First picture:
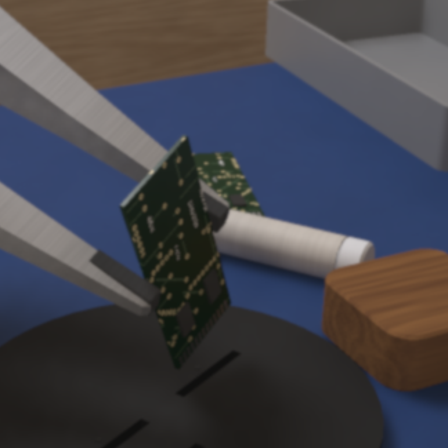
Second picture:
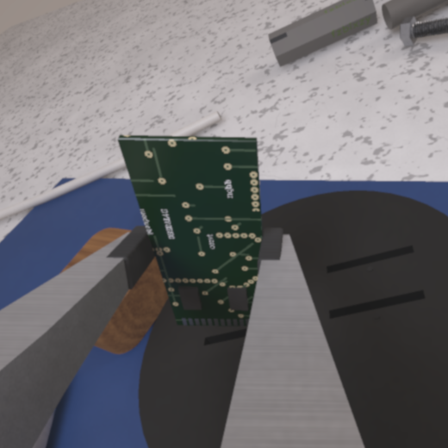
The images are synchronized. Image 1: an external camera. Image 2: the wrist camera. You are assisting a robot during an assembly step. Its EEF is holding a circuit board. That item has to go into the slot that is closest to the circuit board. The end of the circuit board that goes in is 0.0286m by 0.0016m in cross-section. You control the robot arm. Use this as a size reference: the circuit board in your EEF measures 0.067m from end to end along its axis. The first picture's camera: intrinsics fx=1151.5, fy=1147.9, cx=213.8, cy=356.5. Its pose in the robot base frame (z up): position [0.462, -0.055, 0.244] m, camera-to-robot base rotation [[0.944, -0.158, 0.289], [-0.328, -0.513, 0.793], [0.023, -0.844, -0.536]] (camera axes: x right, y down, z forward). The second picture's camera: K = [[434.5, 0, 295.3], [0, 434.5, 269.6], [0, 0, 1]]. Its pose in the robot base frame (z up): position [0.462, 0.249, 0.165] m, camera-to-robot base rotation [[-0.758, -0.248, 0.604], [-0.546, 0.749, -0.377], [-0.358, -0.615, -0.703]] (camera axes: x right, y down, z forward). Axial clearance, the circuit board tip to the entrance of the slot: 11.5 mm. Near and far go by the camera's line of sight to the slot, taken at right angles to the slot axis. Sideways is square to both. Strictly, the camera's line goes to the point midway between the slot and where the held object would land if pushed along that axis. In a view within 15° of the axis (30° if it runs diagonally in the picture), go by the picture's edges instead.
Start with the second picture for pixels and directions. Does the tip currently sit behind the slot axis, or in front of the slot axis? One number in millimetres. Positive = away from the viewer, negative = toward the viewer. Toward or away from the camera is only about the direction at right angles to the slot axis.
-1.7
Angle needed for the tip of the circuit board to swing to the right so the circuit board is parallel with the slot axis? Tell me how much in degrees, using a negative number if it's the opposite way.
18
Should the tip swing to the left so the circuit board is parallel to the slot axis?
no
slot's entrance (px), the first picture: [209, 372]
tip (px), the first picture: [203, 335]
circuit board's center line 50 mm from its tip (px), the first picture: [168, 216]
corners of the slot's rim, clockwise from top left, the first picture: [174, 393], [233, 350], [241, 353], [183, 397]
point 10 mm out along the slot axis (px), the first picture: [209, 344]
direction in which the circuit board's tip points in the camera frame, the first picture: [0.18, 0.62, 0.76]
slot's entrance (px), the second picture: [243, 333]
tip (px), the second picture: [222, 324]
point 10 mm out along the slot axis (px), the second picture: [229, 317]
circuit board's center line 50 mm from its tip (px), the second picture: [199, 201]
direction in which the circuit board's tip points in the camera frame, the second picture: [-0.02, 0.67, 0.74]
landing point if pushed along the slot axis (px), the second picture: [238, 342]
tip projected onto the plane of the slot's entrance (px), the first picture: [203, 367]
